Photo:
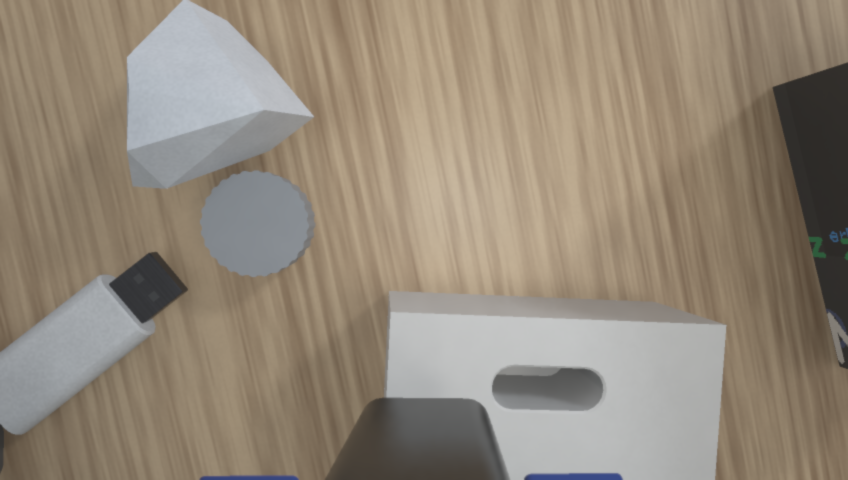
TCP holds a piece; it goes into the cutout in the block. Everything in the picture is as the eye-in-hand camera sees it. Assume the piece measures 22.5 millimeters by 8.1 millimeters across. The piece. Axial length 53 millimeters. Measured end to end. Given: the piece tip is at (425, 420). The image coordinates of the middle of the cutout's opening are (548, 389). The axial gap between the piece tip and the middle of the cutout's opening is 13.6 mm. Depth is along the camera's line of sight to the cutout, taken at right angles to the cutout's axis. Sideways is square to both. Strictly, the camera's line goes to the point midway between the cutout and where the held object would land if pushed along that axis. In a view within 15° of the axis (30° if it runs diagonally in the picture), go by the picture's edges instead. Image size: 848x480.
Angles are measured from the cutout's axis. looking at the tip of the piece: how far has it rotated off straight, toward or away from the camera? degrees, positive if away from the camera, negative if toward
+8°
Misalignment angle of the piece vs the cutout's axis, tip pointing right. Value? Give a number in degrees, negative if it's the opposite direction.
+2
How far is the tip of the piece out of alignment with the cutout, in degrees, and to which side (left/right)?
2 degrees, right
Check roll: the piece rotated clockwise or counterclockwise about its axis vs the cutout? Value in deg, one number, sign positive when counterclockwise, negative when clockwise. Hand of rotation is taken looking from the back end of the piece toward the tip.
+3
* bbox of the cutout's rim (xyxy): [492, 367, 603, 411]
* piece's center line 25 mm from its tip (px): (419, 471)
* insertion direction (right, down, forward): [-0.07, -0.04, 1.00]
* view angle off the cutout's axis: 24°
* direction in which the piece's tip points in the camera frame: [0.03, 0.05, 1.00]
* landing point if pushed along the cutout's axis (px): (419, 395)
